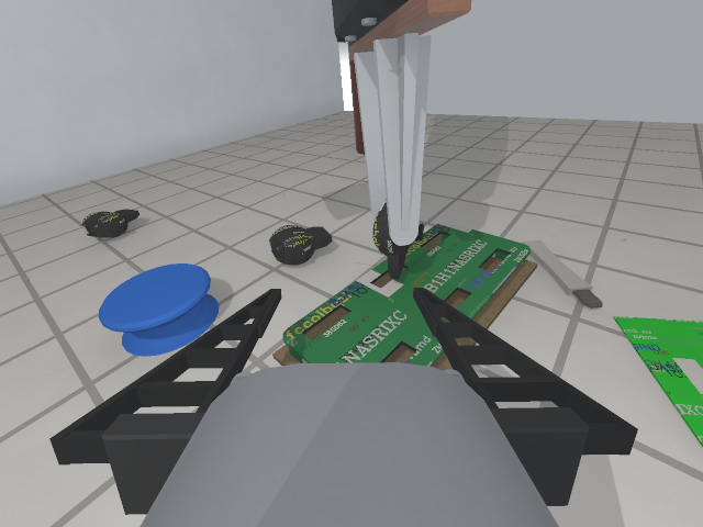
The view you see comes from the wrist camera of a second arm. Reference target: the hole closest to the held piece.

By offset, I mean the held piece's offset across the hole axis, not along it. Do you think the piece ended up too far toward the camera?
Yes
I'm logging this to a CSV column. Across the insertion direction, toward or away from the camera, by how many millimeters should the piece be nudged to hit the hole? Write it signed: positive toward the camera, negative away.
-3.2
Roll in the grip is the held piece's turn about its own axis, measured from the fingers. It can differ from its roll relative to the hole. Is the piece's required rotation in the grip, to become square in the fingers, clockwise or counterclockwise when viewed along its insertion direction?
Counterclockwise
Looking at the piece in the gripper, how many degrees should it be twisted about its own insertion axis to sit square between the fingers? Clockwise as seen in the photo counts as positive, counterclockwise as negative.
-28.3°
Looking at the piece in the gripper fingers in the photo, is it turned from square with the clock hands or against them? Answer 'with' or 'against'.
with
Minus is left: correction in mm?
-4.5 mm
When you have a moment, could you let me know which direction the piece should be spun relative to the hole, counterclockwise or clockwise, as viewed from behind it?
Clockwise
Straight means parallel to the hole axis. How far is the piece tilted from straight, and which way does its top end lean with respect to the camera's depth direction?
5.2 degrees, top end away from the camera
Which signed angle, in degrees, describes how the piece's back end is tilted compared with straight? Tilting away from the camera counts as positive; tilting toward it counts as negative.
+5.2°
